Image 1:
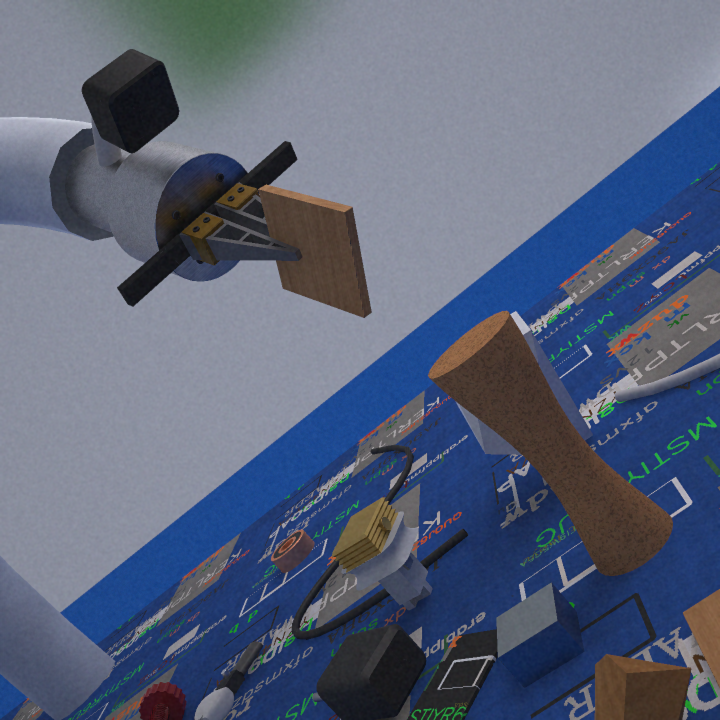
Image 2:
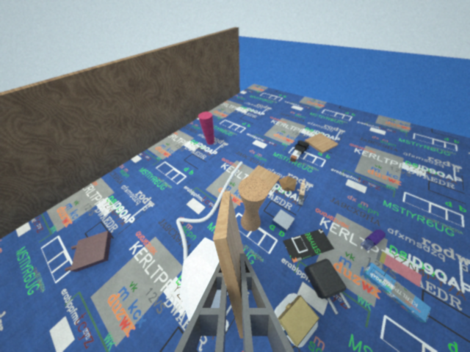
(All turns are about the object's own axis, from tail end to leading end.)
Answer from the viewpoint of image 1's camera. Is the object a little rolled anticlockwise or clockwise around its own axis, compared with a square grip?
clockwise
